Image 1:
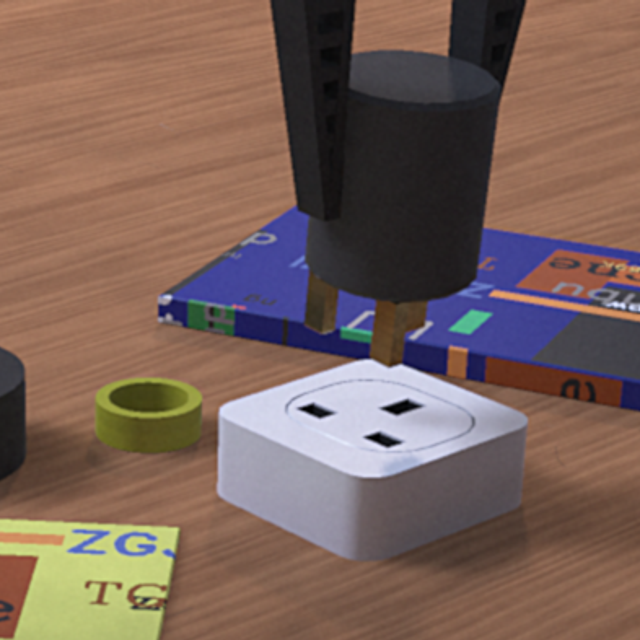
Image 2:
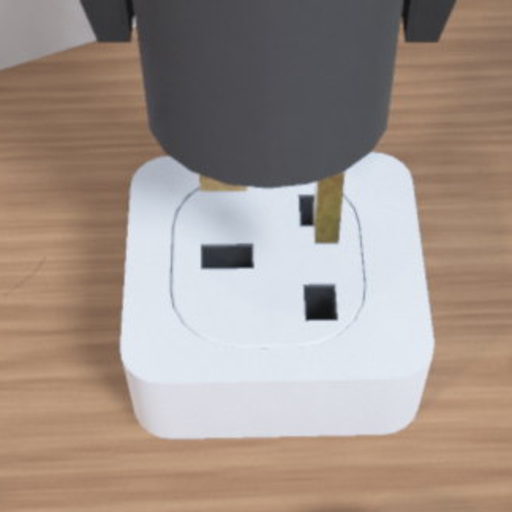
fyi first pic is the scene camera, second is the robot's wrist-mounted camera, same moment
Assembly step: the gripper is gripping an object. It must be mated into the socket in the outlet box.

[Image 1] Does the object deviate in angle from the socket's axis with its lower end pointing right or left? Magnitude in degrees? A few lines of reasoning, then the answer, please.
Lower end at (382, 336)
50 mm back along its center line: (406, 125)
If it were straight, that would be at (394, 121)
The difference has a component of 12.2 px right
At about 4.61 px/mm, that's 12.2 / 4.61 = 2.6 mm
Its top leans asin(2.6 / 50) = 3° that way, so its lower end points left
Final answer: Left, 3°

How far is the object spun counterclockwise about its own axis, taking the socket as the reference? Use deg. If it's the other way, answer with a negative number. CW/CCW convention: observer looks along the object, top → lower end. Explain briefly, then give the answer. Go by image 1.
Across its lower end, its midline runs from (340, 315) to (425, 358)
Matched to the socket, that would run from (339, 315) to (427, 358)
So it's rolled about 1° clockwise
Final answer: -1

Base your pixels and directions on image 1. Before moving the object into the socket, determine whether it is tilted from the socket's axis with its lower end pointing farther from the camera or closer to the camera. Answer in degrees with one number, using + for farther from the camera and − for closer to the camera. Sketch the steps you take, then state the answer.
Lower end at (382, 336)
50 mm back along its center line: (406, 125)
If it were straight, that would be at (394, 121)
The difference has a component of 3.2 px closer to the camera
At about 1.26 px/mm, that's 3.2 / 1.26 = 2.5 mm
Its top leans asin(2.5 / 50) = 3° that way, so its lower end points farther from the camera
Final answer: +3
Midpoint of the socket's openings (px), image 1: (379, 414)
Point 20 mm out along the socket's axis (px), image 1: (384, 333)
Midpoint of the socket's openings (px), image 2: (267, 255)
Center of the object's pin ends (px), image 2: (268, 185)
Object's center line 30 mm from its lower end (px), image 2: (267, 30)
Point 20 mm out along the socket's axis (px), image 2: (267, 181)
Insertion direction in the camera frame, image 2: [0.00, 0.51, 0.86]
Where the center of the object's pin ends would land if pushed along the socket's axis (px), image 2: (267, 256)
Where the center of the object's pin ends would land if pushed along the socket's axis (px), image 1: (378, 414)

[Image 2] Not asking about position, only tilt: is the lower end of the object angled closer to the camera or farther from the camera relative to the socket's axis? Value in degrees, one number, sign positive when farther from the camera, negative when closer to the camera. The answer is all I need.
-4
